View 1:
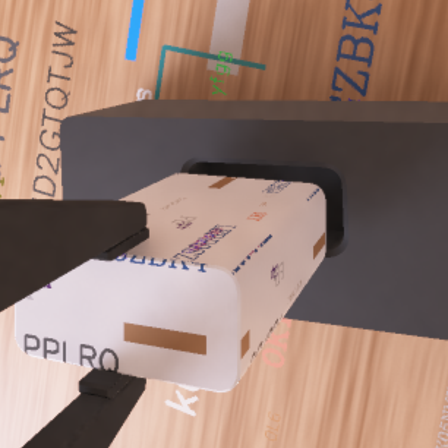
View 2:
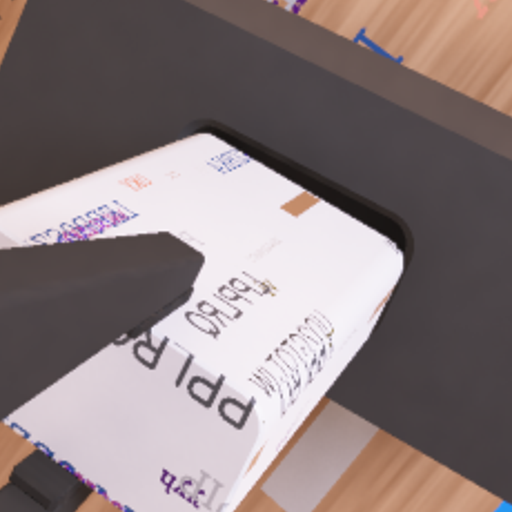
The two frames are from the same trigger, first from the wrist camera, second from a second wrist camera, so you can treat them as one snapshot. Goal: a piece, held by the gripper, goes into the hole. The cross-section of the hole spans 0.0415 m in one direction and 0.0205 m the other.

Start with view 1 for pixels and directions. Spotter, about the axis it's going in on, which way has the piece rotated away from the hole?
Clockwise
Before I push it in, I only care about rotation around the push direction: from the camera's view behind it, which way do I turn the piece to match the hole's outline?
Counterclockwise
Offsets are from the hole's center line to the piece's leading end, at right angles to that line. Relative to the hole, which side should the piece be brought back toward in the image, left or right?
Right
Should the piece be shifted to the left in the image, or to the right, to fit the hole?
It should be shifted to the right.
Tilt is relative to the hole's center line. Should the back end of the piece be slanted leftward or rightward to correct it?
It should be slanted leftward.
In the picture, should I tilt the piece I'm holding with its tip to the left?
No
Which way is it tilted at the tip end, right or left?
left
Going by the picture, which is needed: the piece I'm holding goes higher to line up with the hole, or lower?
higher
